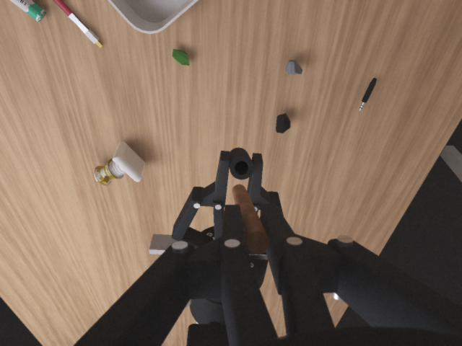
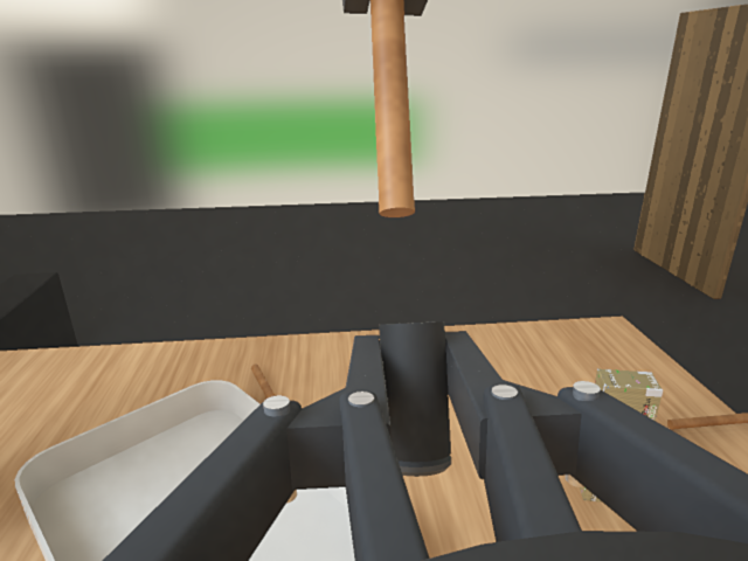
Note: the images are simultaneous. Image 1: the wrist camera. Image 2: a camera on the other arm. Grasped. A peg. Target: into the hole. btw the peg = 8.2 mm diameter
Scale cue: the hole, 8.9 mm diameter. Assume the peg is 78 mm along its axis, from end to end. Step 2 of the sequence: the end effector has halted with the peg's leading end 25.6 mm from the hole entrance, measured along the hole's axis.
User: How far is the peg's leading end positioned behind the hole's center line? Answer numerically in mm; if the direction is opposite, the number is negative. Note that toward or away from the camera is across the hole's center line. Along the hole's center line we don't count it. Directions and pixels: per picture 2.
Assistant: -8.4

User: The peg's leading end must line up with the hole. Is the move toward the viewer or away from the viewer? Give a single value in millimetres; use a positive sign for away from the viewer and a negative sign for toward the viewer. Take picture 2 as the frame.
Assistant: 8.4
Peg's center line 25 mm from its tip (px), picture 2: (392, 110)
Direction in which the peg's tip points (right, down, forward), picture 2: [0.04, 0.99, -0.15]
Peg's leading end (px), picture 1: (239, 191)
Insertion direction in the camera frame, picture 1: [-0.05, -0.24, 0.97]
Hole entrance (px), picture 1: (241, 167)
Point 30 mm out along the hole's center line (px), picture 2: (405, 201)
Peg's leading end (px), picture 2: (397, 212)
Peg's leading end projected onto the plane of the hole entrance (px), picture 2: (402, 323)

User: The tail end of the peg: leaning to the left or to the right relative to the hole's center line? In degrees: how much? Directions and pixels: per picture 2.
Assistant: 0°
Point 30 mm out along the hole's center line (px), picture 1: (246, 179)
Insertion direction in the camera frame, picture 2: [0.04, 1.00, -0.07]
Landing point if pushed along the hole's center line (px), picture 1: (236, 179)

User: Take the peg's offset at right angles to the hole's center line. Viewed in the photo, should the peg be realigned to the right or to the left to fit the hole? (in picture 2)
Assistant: Right
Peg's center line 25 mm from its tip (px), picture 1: (243, 202)
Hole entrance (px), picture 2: (411, 323)
